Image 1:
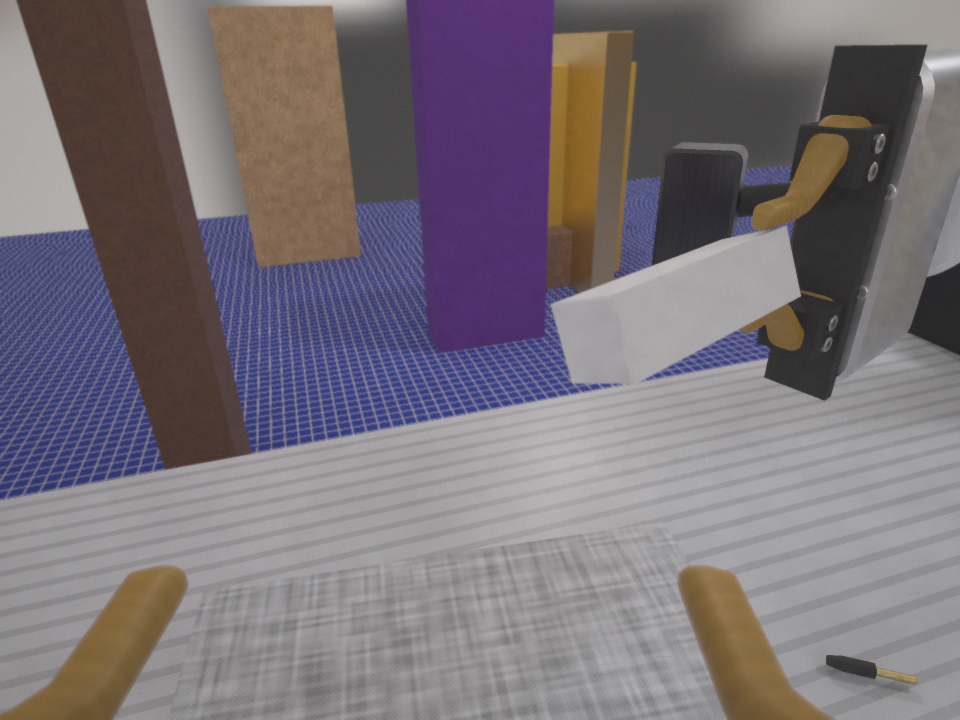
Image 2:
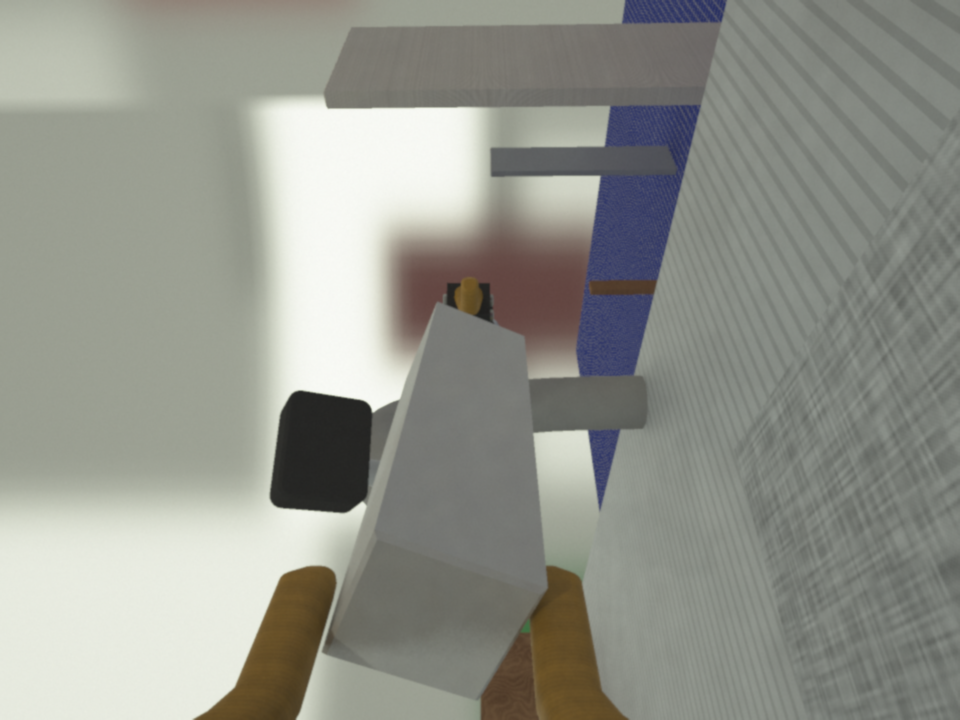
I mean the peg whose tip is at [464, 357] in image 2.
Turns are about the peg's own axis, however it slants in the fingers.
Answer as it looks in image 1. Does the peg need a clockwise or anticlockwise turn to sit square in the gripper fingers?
Clockwise
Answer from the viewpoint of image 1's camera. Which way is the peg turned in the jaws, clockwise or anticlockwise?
Anticlockwise
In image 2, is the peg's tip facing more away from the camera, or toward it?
Away
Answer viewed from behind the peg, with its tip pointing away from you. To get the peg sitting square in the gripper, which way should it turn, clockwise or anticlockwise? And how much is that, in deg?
Anticlockwise, 23.0 degrees
